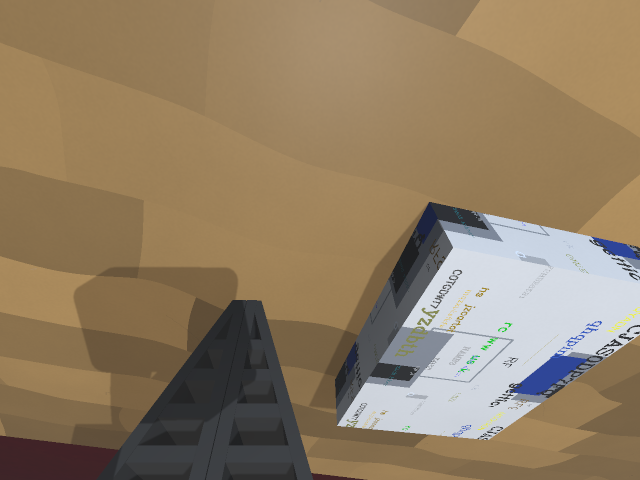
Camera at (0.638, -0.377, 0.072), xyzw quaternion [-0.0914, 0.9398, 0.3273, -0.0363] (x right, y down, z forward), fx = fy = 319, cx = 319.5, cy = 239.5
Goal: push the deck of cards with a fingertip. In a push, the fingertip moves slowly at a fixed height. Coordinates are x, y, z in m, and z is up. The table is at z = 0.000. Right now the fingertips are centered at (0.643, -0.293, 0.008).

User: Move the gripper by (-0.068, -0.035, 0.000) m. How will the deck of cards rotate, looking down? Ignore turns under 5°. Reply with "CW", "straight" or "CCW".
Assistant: CW

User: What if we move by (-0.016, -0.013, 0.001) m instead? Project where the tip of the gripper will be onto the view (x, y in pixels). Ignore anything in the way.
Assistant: (305, 299)
